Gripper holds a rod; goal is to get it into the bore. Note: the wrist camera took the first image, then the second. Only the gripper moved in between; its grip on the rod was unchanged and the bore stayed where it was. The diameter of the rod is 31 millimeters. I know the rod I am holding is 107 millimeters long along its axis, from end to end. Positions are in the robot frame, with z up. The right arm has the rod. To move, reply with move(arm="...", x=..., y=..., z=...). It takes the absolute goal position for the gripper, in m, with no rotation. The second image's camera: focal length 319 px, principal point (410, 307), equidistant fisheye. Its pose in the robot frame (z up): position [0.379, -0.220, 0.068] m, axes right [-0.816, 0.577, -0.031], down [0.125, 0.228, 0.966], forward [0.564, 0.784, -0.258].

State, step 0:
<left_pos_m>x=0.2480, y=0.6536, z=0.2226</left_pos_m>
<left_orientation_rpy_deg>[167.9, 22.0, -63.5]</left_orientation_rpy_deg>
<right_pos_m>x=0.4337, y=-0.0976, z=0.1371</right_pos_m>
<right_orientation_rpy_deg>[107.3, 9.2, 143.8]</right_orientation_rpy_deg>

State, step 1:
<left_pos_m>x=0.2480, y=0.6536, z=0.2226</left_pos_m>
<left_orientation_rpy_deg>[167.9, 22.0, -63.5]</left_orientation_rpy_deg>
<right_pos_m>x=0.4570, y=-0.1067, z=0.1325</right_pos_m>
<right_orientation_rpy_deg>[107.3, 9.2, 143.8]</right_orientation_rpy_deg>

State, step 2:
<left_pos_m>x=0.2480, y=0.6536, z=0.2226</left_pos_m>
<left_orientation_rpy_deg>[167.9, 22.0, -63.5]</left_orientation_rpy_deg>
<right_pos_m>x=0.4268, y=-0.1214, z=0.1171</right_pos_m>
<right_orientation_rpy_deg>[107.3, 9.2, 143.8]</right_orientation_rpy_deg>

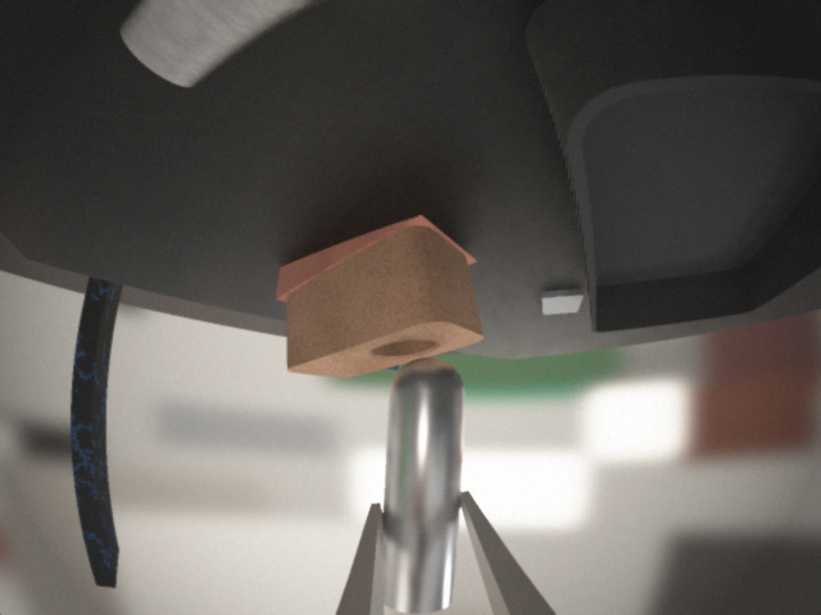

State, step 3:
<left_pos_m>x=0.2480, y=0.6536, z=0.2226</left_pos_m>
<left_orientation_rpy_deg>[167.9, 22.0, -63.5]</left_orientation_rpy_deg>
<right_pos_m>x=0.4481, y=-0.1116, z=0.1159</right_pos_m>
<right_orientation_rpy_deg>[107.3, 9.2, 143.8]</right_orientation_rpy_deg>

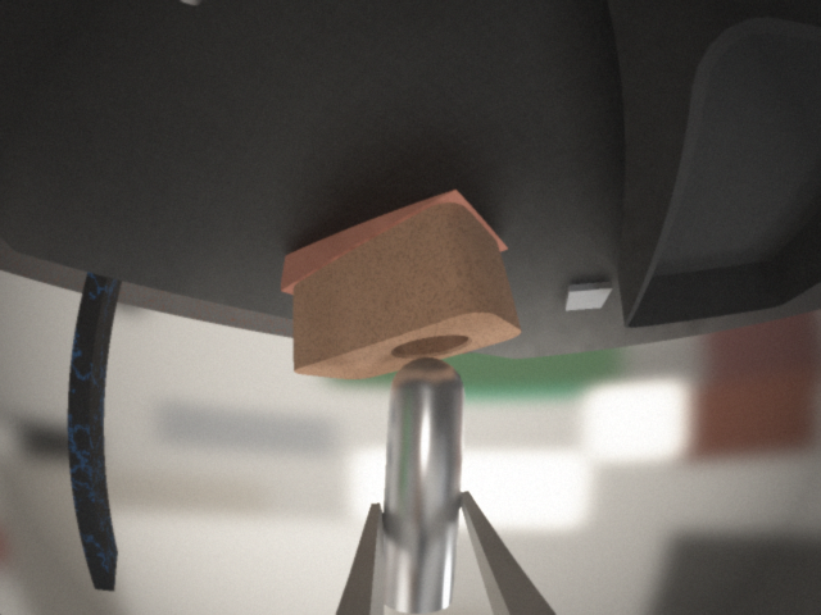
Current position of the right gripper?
x=0.4481, y=-0.1116, z=0.1159

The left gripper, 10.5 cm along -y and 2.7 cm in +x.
move(arm="left", x=0.2750, y=0.5486, z=0.2226)

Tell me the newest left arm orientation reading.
[167.9, 22.0, -63.5]
